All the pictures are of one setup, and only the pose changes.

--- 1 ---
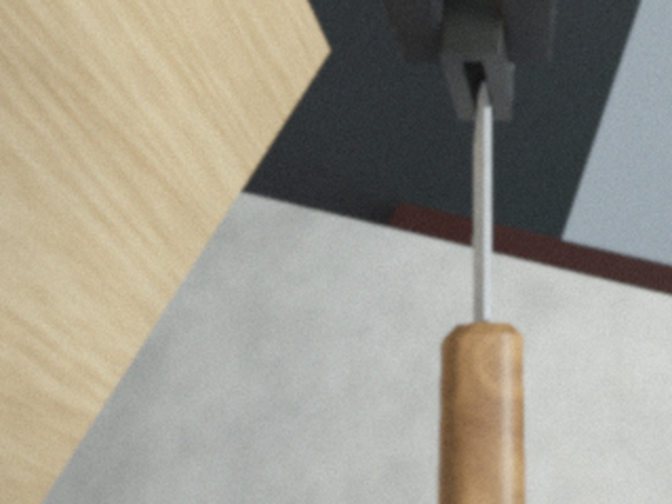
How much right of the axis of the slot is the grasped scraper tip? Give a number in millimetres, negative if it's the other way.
+1
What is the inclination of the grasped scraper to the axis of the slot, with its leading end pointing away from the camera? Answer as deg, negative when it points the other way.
-2
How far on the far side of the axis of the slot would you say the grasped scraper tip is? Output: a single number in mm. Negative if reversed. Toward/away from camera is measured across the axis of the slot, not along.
-3
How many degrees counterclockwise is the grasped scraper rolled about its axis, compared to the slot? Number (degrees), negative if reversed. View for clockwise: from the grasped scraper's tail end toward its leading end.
-11
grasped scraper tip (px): (482, 89)

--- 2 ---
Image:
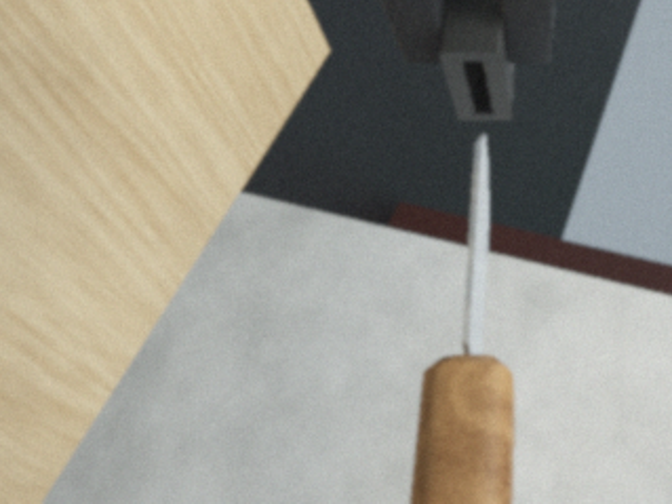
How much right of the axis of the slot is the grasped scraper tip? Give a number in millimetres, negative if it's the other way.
+2
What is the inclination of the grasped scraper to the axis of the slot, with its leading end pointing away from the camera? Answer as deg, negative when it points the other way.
+18
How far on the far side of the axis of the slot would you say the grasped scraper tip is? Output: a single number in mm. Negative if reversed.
-2
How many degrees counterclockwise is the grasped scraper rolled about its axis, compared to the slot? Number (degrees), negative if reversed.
-1
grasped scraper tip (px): (484, 146)

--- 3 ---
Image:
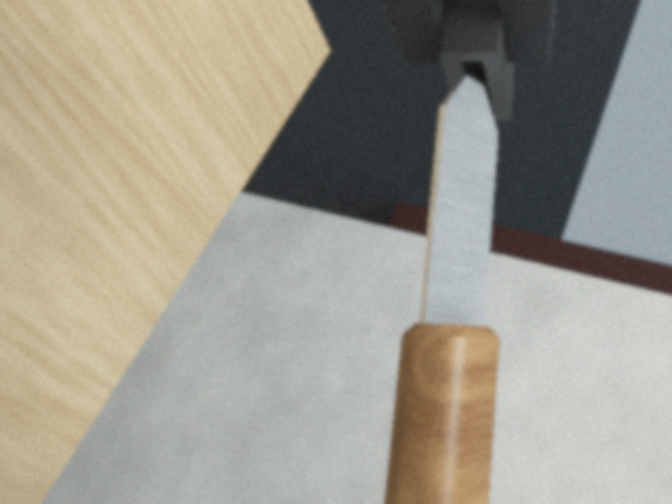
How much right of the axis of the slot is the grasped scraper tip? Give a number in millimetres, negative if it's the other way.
-1
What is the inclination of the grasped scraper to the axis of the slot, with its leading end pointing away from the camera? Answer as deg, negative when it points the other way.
-9
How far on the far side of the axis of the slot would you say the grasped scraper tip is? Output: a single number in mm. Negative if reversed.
-6
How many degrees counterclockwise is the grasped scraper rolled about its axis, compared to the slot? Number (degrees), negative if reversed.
+20
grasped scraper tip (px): (474, 81)

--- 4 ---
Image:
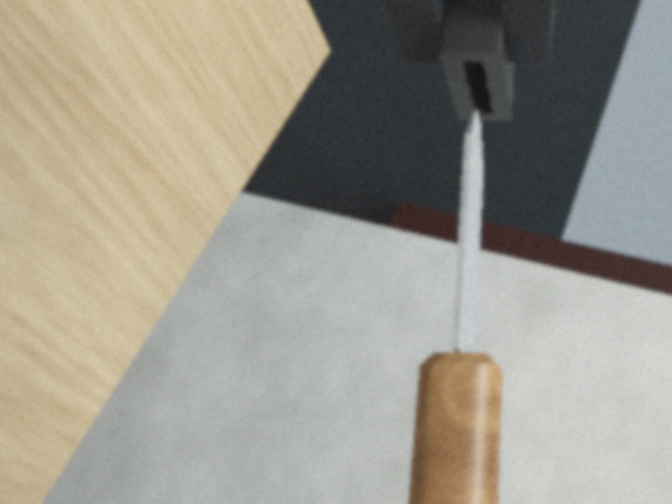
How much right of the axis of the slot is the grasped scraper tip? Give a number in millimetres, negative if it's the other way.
0
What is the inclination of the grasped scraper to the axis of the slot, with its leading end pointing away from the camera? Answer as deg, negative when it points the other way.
0
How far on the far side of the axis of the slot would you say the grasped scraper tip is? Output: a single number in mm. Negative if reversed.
0
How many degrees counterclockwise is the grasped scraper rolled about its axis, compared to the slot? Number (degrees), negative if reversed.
0
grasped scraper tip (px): (476, 116)

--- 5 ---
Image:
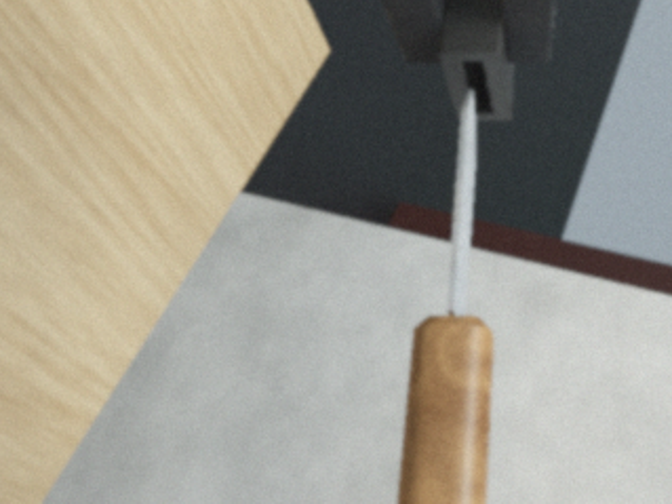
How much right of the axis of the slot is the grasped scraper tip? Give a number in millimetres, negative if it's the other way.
-1
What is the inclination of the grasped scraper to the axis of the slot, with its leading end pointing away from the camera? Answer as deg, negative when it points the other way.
+2
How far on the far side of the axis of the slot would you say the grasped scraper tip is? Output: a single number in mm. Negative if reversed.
+3
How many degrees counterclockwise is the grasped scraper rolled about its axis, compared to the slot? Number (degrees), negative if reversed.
-2
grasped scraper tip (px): (471, 96)

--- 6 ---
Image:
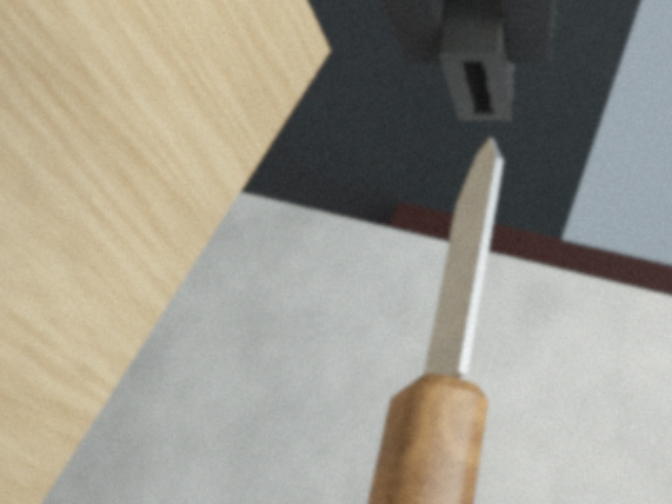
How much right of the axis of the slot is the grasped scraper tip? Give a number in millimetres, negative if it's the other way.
+2
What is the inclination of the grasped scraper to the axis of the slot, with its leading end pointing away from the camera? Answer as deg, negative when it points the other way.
+9
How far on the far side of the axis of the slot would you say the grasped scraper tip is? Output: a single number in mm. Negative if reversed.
0
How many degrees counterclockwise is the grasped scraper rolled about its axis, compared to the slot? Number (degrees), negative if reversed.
-24
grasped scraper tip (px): (485, 146)

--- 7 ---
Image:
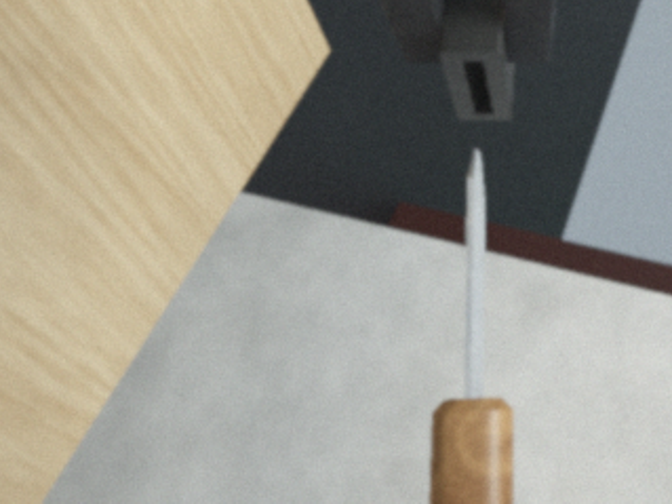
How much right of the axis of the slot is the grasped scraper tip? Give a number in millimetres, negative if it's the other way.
+1
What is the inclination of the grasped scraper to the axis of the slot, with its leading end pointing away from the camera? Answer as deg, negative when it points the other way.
-4
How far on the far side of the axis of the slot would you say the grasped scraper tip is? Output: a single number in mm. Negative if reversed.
+4
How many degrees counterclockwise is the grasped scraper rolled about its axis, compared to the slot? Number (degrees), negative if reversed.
0
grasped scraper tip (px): (477, 152)
